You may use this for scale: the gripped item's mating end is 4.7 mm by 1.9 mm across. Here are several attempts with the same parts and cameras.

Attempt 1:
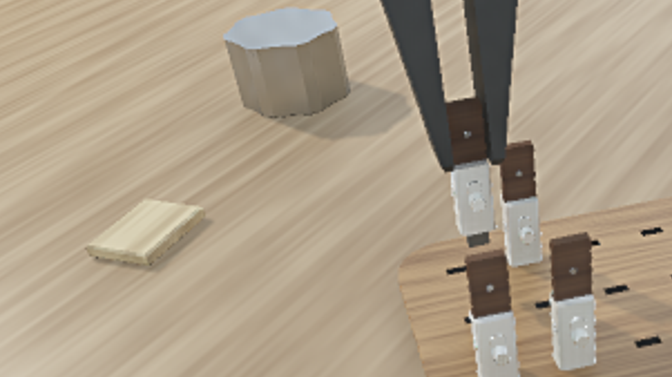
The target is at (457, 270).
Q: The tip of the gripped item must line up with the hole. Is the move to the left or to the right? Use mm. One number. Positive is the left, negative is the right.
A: 5.3
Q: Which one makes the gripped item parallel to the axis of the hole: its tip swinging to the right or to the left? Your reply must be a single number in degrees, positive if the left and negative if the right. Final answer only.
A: 0

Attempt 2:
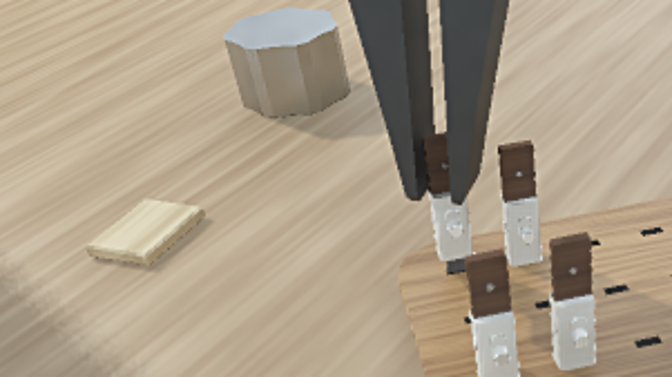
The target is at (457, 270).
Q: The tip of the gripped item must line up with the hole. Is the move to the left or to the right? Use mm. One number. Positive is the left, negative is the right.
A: 0.0
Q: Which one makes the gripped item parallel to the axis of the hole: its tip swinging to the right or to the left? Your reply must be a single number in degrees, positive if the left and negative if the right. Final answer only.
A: 0

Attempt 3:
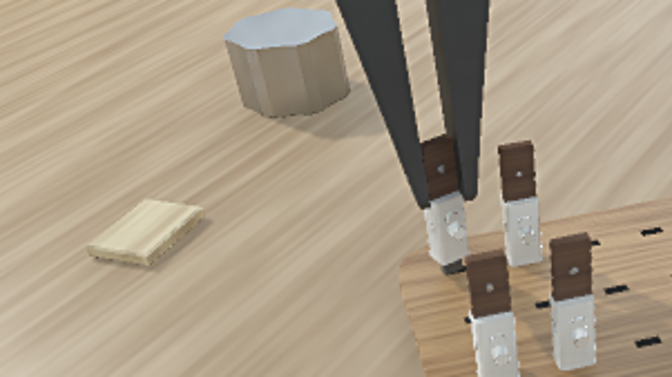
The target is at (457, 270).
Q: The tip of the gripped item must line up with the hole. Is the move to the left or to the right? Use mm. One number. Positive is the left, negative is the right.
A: -1.3
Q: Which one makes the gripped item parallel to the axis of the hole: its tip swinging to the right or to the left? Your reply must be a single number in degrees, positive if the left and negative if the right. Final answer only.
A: 0
